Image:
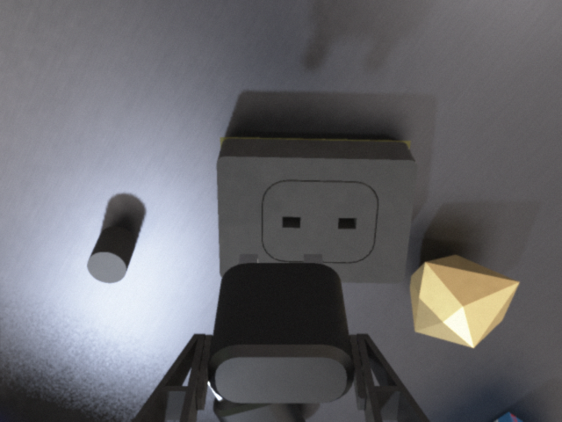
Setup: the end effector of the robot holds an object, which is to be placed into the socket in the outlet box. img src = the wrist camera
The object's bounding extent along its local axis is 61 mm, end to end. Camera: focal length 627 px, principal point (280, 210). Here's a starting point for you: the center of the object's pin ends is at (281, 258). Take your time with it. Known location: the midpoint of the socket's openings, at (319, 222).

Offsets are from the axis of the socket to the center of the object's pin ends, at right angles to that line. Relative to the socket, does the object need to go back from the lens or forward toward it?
Back from the lens, 3 mm.

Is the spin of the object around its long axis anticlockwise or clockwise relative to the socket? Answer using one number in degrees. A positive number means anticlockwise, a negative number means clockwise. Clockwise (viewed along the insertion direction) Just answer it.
1.0

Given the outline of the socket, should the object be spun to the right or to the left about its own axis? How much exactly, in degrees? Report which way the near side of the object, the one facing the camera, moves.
1.0° right

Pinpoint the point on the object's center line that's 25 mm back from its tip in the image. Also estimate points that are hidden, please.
(281, 300)

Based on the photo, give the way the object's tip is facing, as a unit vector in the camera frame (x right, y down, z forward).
[0.00, -0.46, 0.89]

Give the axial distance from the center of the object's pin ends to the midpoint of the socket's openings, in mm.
31

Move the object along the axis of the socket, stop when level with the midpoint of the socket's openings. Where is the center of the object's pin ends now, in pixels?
(281, 217)

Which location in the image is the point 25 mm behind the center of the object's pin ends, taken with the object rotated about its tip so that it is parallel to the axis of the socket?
(280, 299)
